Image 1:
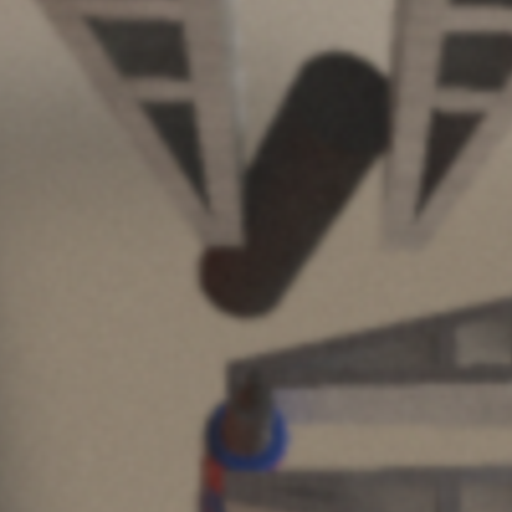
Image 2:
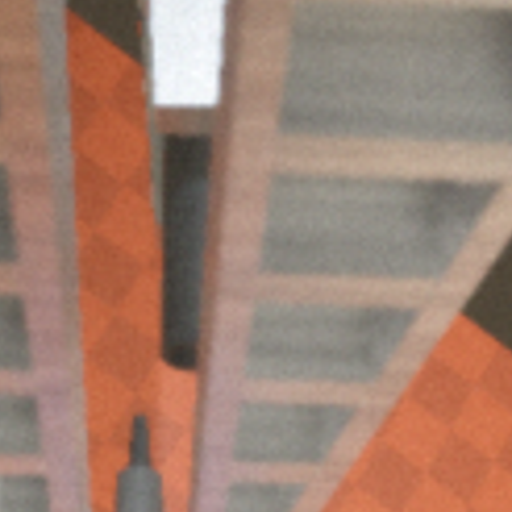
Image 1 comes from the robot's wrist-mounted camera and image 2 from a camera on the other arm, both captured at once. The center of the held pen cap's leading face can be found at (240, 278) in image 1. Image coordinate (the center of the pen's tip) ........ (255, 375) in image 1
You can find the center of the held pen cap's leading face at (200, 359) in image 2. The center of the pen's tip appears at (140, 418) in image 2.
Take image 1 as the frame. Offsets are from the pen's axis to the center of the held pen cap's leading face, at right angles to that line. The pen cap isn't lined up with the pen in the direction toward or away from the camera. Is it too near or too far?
Too far
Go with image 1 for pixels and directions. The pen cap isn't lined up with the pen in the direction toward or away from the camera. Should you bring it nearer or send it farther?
Nearer
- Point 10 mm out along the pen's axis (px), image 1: (260, 340)
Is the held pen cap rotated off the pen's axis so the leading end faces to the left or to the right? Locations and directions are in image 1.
Left
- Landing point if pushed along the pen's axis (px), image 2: (200, 430)
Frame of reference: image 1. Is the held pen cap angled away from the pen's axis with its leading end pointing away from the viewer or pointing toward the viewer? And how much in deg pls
Toward, 2°
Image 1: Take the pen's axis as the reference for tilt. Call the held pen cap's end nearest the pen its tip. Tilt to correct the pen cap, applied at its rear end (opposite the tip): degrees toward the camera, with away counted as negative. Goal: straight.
2°
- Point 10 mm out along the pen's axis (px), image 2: (141, 343)
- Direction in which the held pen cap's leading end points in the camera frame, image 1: [-0.36, 0.26, 0.90]
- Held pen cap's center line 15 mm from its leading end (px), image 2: (202, 235)
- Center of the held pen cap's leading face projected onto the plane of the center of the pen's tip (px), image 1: (236, 315)
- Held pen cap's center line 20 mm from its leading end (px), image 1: (293, 191)
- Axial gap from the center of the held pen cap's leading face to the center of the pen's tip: 10 mm
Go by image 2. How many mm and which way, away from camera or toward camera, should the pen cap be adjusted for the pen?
2 mm toward the camera.
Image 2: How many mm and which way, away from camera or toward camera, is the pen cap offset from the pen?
2 mm away from the camera.
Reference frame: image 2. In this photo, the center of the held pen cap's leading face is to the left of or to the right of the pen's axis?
Right
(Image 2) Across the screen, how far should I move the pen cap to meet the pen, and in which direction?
7 mm to the left
